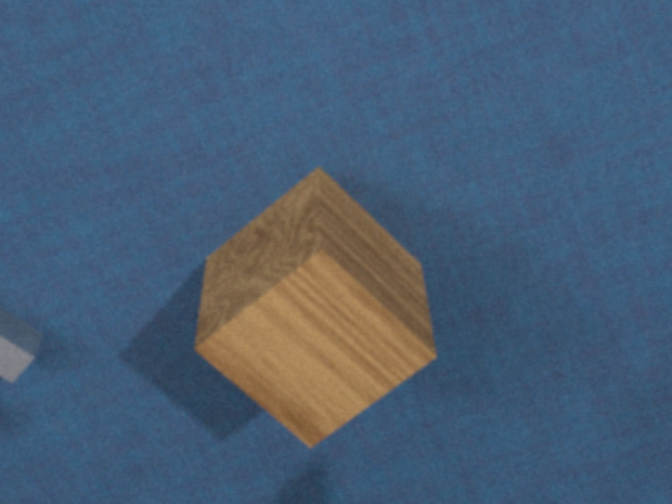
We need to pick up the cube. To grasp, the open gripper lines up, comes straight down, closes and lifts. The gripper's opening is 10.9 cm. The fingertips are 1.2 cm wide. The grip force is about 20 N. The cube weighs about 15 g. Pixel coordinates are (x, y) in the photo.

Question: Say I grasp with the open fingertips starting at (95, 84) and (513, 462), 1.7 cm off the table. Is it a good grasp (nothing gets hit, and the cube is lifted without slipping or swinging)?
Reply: Yes.
